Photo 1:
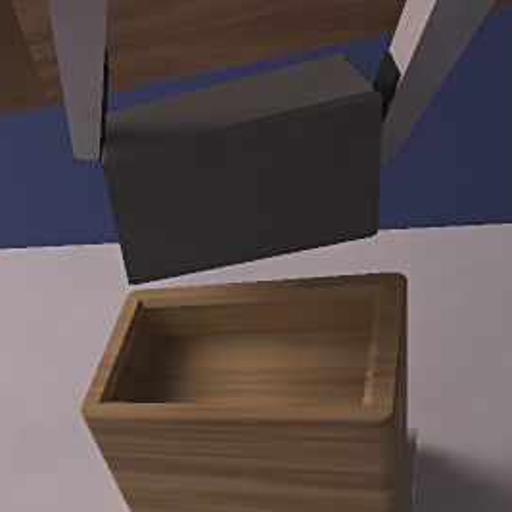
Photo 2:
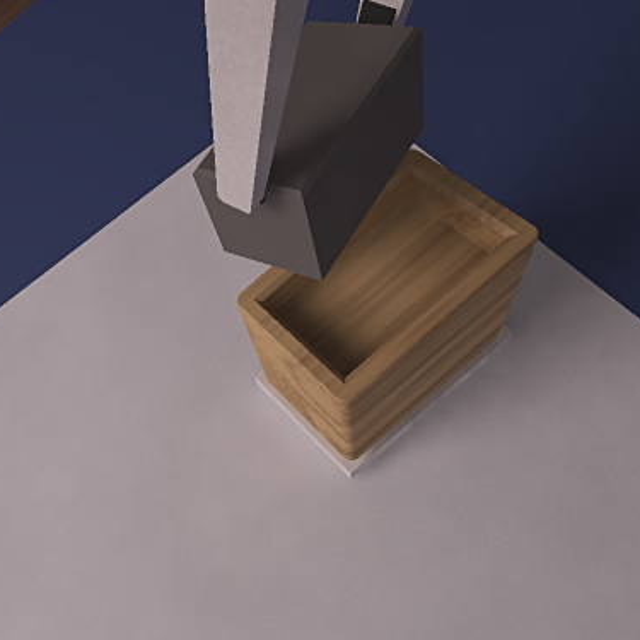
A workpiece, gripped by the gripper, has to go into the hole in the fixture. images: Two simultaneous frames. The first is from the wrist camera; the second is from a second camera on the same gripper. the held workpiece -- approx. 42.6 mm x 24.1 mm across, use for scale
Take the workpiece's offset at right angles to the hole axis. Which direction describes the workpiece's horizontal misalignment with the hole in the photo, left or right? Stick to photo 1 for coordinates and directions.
Right
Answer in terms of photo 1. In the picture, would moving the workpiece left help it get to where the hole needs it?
Yes
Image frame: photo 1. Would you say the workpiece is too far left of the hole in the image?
No
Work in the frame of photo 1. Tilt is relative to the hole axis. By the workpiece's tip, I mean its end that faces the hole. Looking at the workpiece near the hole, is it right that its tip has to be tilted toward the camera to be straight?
No
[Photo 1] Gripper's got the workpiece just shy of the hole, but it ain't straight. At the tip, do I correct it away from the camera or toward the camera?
Away
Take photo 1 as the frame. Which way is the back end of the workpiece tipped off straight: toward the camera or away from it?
The back end is tipped away from the camera.
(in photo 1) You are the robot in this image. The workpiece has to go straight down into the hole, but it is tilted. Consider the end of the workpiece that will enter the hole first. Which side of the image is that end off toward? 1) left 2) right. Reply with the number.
1
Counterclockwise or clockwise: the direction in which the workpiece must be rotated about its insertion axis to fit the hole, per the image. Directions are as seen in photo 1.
clockwise
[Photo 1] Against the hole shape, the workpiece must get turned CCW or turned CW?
CW
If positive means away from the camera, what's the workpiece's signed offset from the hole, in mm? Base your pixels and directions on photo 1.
+15.4 mm
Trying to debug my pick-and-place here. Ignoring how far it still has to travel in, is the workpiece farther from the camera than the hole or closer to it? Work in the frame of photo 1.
Farther
